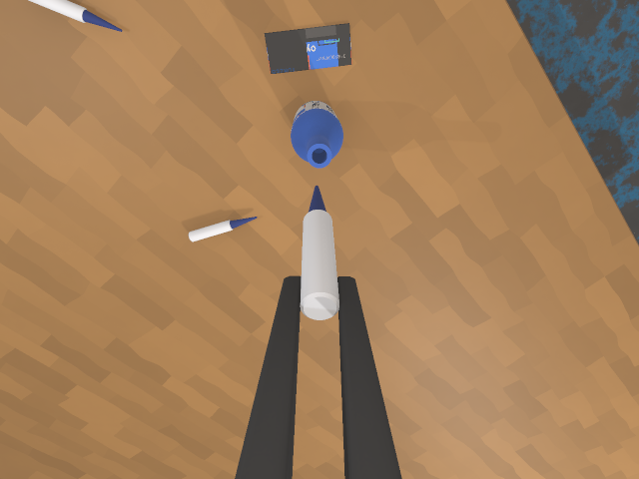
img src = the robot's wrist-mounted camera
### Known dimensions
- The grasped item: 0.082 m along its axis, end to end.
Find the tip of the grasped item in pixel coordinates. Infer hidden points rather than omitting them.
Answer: [316, 187]

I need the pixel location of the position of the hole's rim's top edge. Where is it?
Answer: [319, 148]

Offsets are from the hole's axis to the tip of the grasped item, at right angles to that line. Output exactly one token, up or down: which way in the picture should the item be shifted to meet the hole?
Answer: up

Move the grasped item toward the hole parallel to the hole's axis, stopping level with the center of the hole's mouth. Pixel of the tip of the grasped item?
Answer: [314, 158]

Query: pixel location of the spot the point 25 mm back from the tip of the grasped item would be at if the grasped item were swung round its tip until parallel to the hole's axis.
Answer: [318, 204]

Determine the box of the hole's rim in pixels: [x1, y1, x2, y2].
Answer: [311, 148, 327, 163]

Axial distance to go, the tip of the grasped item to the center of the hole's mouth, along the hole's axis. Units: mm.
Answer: Unclear when looking along the axis: probably 49 to 73 mm. A look from the side would settle it.

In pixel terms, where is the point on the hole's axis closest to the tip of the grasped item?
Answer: [323, 184]

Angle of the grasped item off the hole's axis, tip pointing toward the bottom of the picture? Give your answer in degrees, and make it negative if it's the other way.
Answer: -10

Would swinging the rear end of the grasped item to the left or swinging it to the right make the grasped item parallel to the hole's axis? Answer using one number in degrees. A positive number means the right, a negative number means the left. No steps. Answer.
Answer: +1

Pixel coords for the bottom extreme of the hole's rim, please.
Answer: [319, 163]

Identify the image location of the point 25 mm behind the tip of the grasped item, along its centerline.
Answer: [317, 213]

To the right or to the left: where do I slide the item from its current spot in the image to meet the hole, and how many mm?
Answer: To the right, 3 mm

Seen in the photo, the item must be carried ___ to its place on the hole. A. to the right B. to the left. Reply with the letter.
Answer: A

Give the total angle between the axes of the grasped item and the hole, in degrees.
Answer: 10
